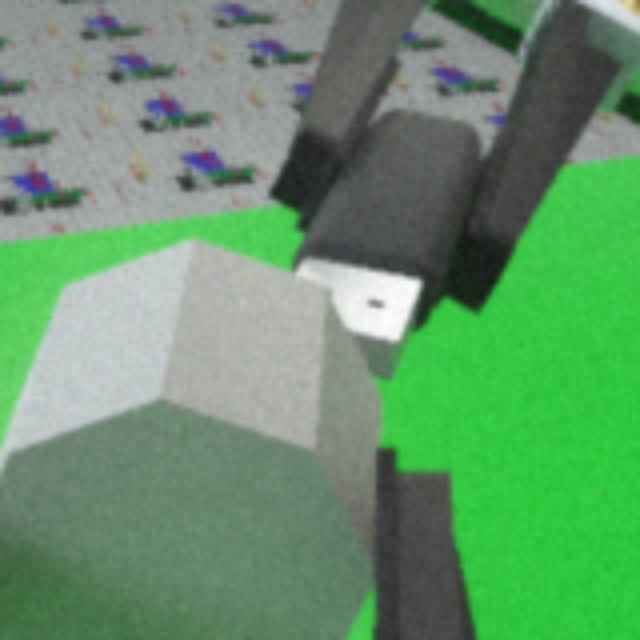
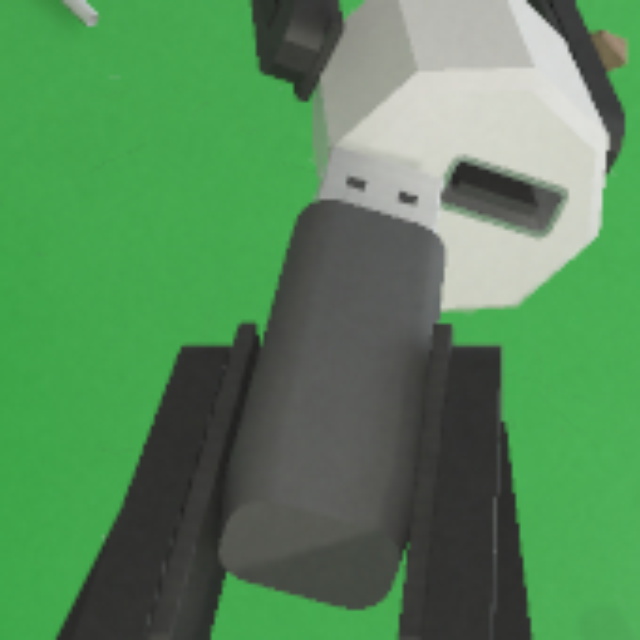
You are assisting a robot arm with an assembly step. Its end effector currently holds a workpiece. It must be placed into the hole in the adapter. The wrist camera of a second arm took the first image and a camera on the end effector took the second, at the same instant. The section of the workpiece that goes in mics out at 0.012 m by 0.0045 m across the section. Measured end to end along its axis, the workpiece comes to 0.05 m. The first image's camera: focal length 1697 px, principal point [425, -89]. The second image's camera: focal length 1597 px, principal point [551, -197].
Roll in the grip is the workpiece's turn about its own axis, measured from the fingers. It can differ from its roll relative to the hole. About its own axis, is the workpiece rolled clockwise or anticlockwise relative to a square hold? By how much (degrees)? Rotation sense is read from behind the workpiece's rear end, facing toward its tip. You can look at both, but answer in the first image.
Clockwise, 19°

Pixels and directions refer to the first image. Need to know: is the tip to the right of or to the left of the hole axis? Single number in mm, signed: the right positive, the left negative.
15

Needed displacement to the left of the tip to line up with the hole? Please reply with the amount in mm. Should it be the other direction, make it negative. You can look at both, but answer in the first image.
15

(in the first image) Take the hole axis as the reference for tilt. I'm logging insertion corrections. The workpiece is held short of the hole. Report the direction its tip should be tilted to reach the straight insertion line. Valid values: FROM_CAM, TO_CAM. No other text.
FROM_CAM

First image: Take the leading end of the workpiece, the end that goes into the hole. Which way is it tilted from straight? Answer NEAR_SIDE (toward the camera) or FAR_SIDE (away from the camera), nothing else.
NEAR_SIDE

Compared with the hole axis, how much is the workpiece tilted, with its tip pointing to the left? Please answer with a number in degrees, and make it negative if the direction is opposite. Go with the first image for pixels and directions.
12

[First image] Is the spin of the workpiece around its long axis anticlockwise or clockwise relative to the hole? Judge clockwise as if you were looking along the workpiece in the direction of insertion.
Anticlockwise

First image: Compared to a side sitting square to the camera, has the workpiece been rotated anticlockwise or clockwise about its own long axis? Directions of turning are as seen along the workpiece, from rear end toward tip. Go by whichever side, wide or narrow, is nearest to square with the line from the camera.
Clockwise

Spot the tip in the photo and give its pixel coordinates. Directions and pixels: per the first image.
[333, 348]

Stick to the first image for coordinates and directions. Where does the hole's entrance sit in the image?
[170, 369]

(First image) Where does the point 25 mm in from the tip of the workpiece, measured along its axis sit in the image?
[386, 233]

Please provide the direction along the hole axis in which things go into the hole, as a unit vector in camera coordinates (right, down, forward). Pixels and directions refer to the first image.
[0.02, 0.34, -0.94]

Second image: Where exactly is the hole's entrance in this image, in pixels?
[501, 197]

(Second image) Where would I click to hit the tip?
[381, 178]

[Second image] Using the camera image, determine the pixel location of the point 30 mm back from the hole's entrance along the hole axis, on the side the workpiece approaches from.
[561, 382]

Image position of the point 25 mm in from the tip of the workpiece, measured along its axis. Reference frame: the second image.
[351, 334]

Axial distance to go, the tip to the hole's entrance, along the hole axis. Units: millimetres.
4 mm

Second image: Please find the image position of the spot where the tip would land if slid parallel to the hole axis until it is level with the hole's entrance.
[377, 159]

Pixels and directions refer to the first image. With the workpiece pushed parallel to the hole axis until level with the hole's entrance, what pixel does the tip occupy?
[331, 371]
